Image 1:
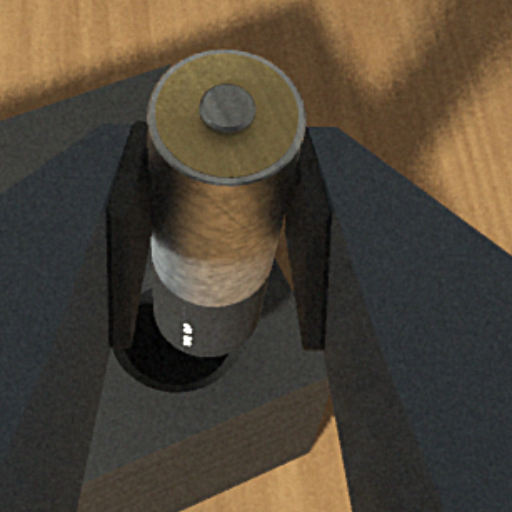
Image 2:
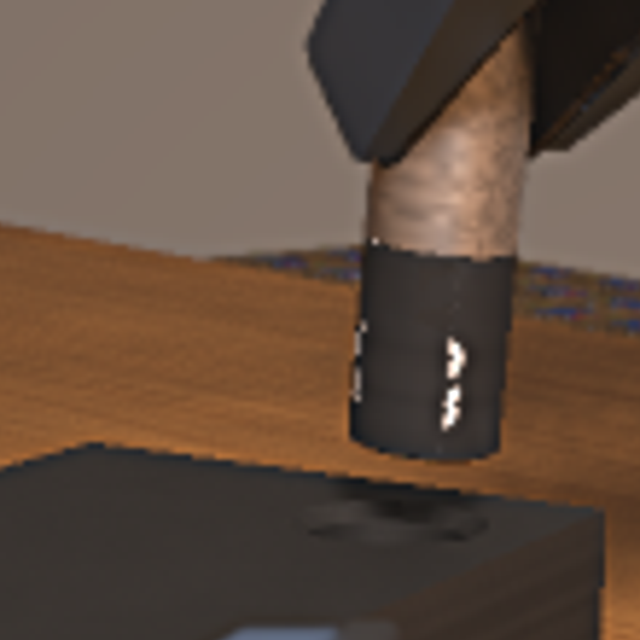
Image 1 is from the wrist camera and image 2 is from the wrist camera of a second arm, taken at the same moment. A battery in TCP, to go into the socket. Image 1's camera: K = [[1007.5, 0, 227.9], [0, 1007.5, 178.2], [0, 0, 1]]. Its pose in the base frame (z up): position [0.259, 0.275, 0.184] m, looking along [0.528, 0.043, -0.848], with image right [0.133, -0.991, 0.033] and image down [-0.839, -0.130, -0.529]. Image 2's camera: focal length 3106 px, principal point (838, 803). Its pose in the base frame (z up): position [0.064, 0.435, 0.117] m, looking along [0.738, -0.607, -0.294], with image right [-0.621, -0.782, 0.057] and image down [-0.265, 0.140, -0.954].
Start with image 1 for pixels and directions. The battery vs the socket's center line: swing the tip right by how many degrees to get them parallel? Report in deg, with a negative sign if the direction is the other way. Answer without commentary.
1
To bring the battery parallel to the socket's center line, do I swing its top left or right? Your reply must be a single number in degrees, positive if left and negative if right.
1
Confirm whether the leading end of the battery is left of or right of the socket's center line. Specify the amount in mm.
Right, 4.0 mm
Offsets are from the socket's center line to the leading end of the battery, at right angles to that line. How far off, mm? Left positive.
-4.0 mm
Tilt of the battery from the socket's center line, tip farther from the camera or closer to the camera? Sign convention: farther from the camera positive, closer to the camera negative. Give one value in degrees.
5
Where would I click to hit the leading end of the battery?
(207, 306)
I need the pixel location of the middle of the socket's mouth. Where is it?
(177, 327)
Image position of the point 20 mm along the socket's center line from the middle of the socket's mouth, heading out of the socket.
(175, 261)
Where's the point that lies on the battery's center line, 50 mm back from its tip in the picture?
(227, 113)
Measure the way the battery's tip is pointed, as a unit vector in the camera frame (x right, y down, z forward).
[-0.05, 0.46, 0.89]
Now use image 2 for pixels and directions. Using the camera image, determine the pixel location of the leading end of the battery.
(423, 444)
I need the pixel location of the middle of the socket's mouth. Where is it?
(388, 522)
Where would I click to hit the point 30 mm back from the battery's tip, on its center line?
(451, 125)
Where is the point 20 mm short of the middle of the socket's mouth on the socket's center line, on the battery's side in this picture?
(391, 310)
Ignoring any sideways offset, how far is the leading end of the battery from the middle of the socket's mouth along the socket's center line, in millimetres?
7.1 mm
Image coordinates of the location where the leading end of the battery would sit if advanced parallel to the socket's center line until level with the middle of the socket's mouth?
(422, 517)
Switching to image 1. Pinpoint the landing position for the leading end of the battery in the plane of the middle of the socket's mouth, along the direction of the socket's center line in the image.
(206, 327)
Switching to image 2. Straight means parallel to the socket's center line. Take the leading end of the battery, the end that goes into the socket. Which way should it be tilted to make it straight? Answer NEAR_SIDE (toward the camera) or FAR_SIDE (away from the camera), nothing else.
NEAR_SIDE
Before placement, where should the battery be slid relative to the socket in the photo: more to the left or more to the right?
It should be slid more to the left.
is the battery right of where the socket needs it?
yes
